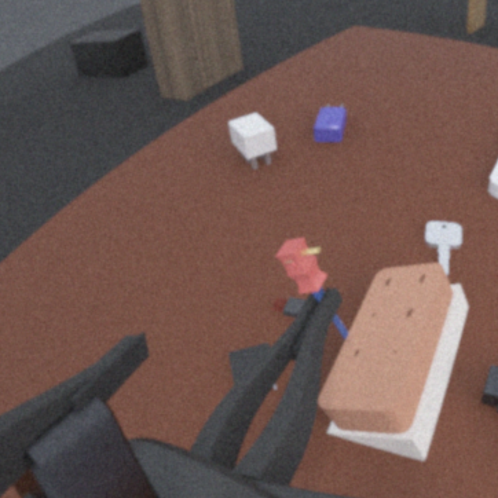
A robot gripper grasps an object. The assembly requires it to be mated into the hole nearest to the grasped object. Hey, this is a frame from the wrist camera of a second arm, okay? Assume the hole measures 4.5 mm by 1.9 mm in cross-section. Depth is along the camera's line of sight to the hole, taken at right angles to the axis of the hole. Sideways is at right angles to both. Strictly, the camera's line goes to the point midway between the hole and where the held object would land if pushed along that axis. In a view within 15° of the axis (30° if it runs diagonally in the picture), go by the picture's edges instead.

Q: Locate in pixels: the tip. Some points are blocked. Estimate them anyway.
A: (346, 336)
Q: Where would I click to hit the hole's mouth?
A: (356, 352)
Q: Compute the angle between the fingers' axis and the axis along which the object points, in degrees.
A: 90 deg
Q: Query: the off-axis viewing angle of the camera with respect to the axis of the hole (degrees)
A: 50 deg
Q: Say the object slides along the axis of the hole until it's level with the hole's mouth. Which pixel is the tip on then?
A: (357, 352)
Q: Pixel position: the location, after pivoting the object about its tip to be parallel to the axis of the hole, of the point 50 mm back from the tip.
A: (293, 251)
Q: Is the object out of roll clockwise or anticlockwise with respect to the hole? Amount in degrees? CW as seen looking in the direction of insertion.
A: Can't tell exactly from this view: somewhere between 52 deg clockwise and 7 deg anticlockwise. I'd look again from closer, or from another side.
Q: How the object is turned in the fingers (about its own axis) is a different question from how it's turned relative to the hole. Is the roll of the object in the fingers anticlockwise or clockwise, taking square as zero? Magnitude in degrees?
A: Hard to tell from this view: somewhere between 13 deg clockwise and 45 deg anticlockwise. A closer look or another angle would help.
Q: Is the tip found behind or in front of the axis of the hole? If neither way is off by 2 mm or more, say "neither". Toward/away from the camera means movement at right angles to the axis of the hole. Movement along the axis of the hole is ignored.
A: neither
